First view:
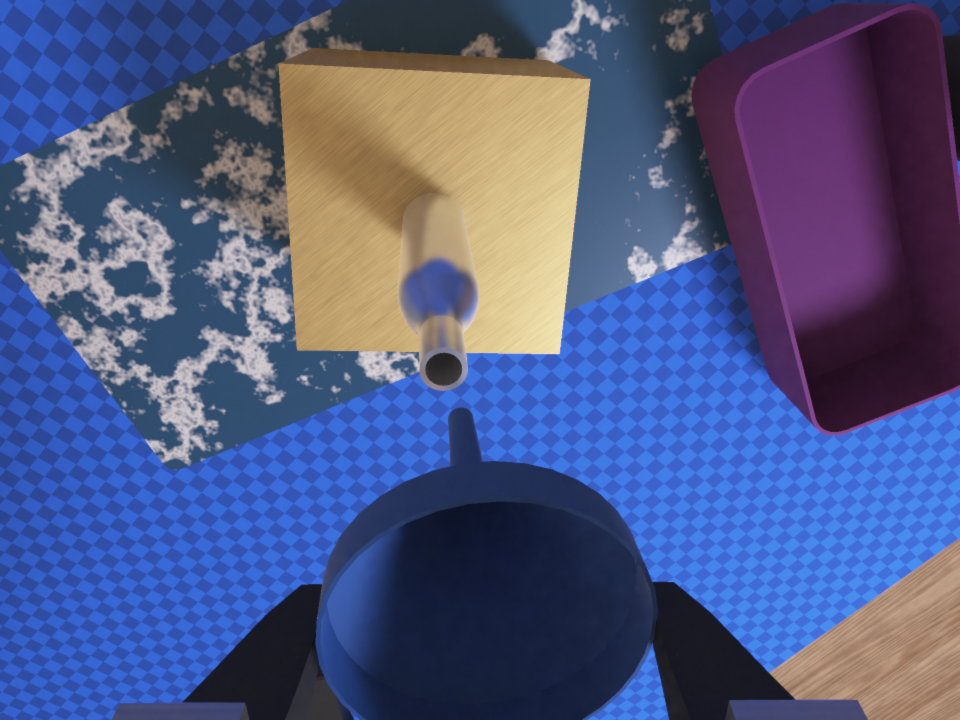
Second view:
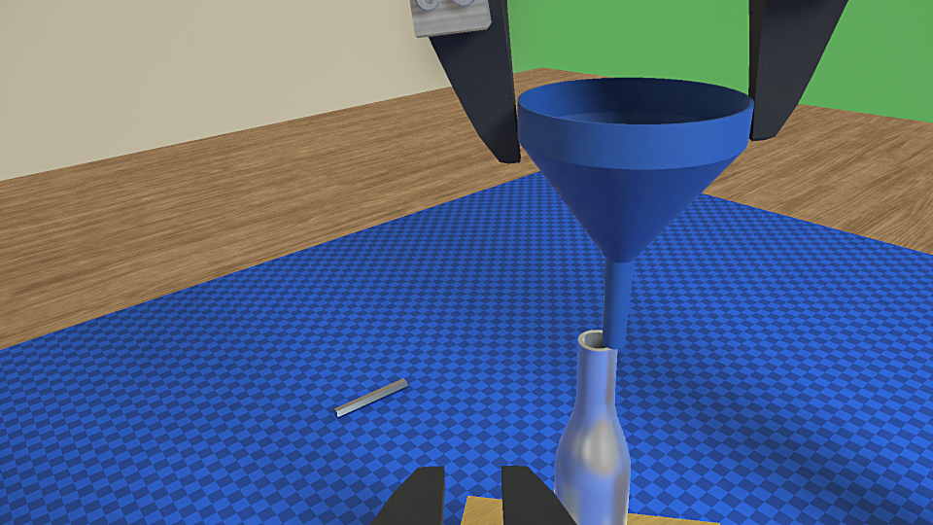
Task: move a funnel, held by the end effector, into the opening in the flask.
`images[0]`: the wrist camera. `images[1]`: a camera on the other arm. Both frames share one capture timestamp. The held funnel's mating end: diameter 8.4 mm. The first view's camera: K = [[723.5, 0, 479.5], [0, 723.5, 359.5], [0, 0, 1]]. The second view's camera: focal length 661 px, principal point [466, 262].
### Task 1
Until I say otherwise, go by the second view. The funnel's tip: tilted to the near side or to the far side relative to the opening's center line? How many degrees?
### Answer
Near side, 0.8°
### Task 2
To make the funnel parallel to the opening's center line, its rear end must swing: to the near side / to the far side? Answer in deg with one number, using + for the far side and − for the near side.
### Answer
-0.8
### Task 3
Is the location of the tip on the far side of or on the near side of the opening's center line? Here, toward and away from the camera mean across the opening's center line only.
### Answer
Near side
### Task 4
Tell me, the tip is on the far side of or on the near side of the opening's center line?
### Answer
Near side
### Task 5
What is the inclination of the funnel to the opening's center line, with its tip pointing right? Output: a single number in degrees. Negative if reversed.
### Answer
-0.8
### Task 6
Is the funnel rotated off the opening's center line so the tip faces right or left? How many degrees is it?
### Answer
Left, 0.8°
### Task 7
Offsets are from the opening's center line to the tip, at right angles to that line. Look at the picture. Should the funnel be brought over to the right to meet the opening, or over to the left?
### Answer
left
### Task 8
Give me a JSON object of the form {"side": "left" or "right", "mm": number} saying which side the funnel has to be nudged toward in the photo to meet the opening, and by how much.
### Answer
{"side": "left", "mm": 4.9}
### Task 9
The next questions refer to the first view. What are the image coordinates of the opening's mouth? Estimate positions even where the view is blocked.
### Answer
[443, 369]
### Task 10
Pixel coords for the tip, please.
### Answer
[460, 418]
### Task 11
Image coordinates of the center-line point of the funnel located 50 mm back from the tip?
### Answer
[477, 543]
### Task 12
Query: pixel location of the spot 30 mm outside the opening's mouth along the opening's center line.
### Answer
[447, 429]
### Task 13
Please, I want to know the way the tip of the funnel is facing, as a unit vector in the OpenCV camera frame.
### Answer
[-0.09, -0.43, 0.90]
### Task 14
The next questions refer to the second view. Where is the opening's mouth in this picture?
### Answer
[597, 340]
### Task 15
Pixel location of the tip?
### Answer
[613, 343]
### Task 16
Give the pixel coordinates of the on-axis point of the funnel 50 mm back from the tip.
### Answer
[624, 187]
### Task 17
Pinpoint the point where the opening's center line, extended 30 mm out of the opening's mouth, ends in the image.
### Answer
[601, 257]
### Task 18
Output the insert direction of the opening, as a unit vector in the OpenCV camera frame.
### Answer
[0.05, 0.90, 0.44]
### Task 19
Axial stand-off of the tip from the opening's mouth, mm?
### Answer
6.4 mm
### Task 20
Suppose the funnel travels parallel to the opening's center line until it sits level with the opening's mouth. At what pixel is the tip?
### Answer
[612, 360]
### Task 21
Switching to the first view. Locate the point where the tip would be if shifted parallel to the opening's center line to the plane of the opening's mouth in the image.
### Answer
[459, 406]
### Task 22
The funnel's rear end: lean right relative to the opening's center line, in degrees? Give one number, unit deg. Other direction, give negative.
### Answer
0.9
